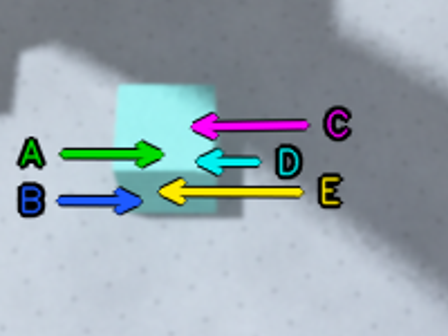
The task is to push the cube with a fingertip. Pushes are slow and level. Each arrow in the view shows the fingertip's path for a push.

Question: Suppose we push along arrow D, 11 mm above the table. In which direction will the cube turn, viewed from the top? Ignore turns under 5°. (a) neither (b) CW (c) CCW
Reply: a
